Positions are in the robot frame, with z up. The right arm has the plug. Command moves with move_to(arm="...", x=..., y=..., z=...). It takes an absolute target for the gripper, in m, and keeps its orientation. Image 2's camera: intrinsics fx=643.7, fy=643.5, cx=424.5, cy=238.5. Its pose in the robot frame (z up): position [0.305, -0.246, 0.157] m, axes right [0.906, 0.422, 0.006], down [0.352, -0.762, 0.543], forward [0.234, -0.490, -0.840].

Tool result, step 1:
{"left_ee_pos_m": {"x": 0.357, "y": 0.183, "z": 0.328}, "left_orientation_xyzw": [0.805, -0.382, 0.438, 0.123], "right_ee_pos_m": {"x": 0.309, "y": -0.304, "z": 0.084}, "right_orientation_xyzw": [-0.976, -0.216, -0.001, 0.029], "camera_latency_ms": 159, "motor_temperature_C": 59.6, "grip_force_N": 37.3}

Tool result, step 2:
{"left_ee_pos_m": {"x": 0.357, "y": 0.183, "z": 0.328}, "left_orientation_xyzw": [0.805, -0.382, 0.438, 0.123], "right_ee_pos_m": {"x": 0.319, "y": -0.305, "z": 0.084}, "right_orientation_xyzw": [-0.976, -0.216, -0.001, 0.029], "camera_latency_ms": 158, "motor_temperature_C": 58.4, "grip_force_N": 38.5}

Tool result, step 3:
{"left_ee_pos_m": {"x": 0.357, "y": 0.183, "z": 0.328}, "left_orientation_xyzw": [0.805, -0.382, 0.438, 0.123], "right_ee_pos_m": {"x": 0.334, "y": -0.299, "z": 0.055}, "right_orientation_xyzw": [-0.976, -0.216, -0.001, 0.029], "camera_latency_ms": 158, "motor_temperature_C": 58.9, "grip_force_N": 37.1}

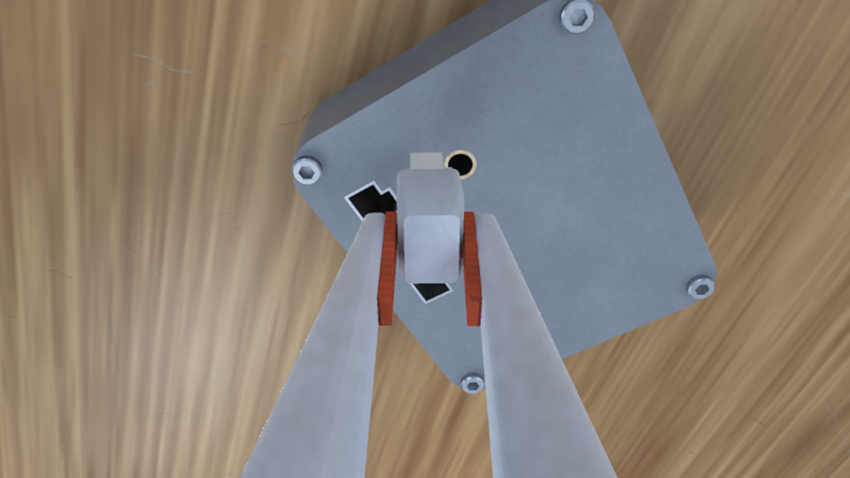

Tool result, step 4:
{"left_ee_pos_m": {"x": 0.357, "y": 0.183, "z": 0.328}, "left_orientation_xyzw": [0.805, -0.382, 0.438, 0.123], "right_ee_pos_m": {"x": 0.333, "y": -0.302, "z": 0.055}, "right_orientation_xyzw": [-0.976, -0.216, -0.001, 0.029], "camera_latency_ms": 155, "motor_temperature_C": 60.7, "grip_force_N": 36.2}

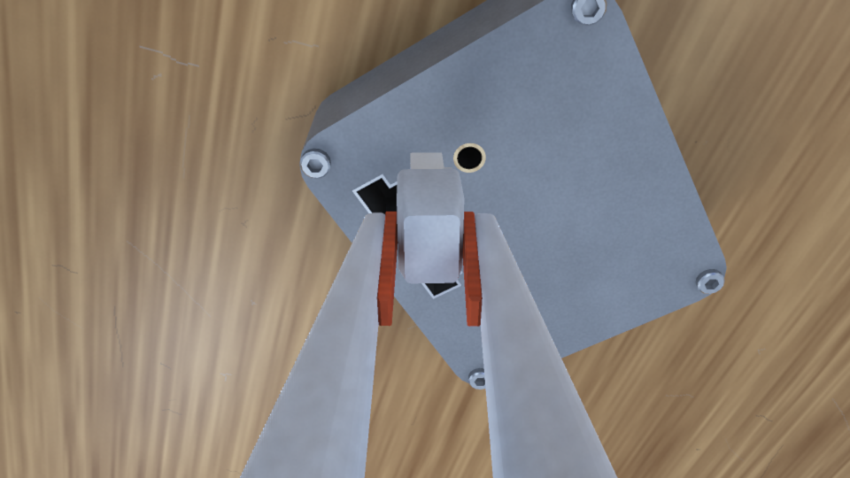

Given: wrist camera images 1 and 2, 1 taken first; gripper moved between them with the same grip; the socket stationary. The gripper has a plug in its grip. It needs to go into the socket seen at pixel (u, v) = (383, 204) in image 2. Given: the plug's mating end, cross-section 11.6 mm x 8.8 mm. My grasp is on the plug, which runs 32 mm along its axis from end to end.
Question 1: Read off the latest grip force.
36.2 N
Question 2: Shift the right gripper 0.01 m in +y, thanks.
move_to(arm="right", x=0.333, y=-0.292, z=0.055)
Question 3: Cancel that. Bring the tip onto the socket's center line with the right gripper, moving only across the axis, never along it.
move_to(arm="right", x=0.329, y=-0.318, z=0.055)
